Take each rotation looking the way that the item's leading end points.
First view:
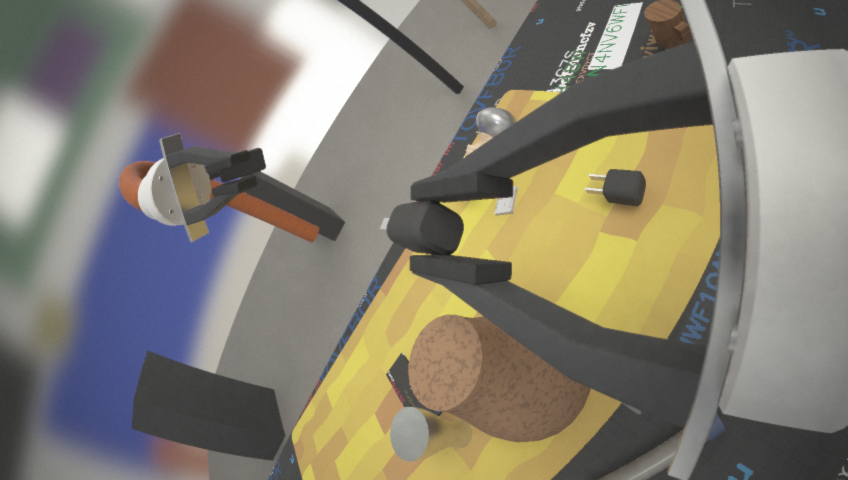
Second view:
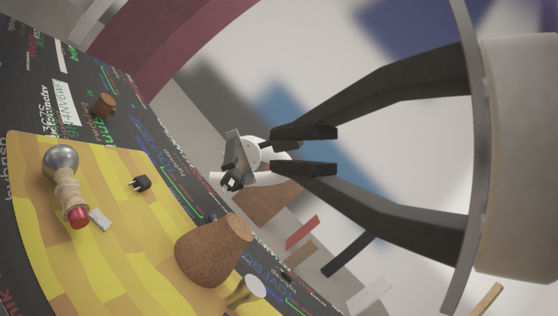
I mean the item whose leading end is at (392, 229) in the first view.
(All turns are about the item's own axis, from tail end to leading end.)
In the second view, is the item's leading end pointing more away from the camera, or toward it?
Toward
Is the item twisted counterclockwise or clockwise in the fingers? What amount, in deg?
Clockwise, 24°
